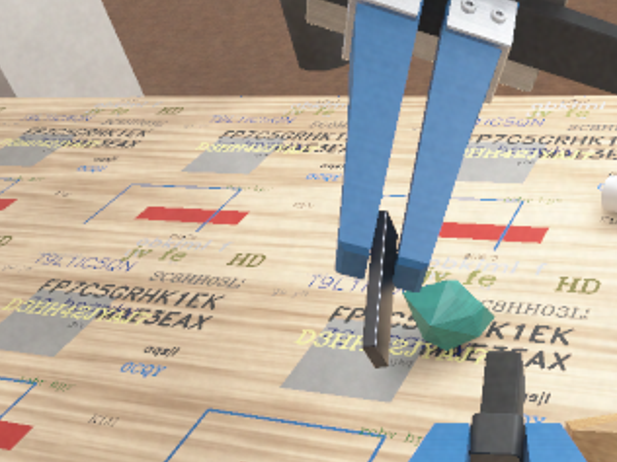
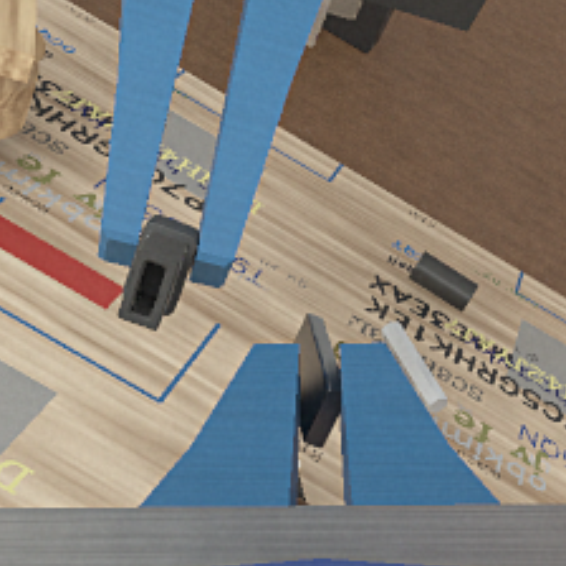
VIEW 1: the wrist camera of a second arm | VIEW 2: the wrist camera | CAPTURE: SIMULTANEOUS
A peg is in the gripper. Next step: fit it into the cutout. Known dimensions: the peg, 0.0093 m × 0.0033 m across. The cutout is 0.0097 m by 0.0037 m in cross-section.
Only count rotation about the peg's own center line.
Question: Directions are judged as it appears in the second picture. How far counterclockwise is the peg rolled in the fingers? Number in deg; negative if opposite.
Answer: -26
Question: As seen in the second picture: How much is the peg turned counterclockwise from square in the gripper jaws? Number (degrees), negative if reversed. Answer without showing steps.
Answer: -26
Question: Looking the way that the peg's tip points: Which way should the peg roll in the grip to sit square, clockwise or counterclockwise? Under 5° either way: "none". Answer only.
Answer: Counterclockwise
